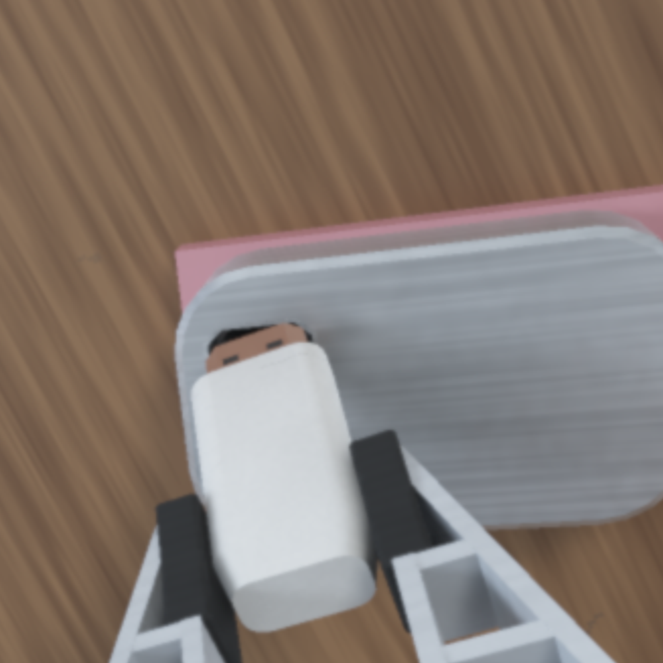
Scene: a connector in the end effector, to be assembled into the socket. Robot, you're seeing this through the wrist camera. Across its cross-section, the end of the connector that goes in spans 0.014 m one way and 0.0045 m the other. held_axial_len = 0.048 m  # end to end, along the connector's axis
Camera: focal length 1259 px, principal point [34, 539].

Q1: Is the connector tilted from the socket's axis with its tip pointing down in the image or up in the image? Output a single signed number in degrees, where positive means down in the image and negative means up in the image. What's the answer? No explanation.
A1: -21
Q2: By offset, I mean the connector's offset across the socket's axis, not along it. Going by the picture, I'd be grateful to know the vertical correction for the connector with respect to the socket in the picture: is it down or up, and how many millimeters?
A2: Down, 0.6 mm
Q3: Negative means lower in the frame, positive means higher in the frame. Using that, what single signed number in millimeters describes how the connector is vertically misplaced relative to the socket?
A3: +0.6 mm
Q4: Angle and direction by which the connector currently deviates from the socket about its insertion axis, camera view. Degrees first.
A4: 12° counterclockwise
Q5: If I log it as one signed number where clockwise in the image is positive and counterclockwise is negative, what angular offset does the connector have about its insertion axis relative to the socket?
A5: -12°
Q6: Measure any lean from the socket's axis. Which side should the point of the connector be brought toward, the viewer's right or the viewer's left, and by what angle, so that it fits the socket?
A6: The viewer's right, 14°
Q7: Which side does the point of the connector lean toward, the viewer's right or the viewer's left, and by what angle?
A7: The viewer's left, 14°
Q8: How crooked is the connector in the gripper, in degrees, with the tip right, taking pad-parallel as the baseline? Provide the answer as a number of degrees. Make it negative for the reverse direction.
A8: 0
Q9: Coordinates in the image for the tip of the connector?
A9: [253, 346]
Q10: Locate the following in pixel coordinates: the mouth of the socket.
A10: [259, 344]
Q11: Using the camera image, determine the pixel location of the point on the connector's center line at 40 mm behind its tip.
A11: [293, 546]
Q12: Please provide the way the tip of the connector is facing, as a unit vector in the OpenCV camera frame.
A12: [0.01, -0.69, 0.72]
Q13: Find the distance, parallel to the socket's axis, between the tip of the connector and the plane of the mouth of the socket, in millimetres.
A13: Can't tell exactly when looking along the axis: about 0 to 15 mm. A side view would settle it.
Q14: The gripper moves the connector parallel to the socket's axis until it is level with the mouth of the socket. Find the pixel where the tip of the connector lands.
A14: [257, 339]
